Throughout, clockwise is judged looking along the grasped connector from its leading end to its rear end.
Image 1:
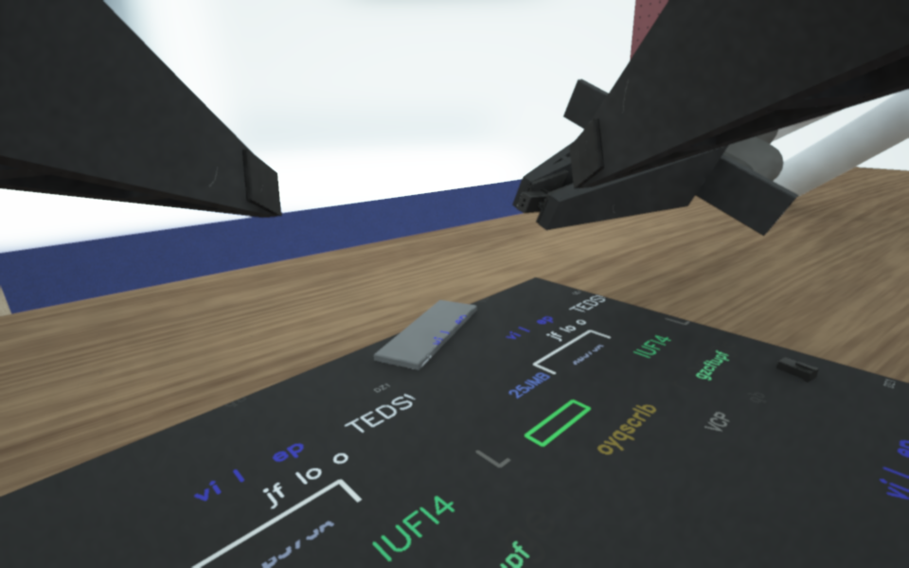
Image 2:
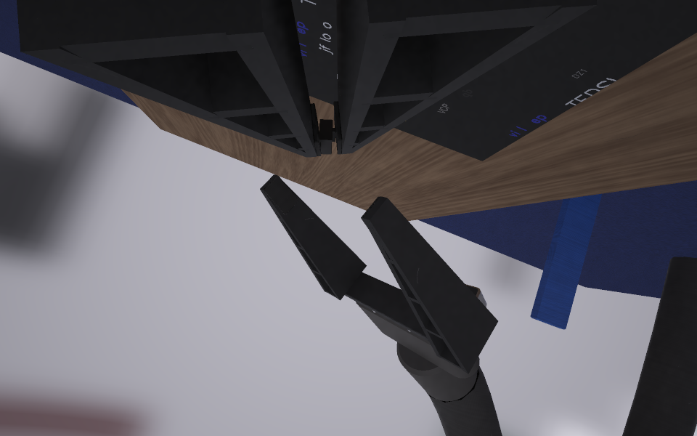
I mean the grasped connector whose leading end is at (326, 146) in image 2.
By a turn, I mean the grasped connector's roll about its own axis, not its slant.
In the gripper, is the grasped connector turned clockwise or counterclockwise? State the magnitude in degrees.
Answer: Counterclockwise, 7 degrees

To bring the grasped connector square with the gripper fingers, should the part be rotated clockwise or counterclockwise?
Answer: Clockwise
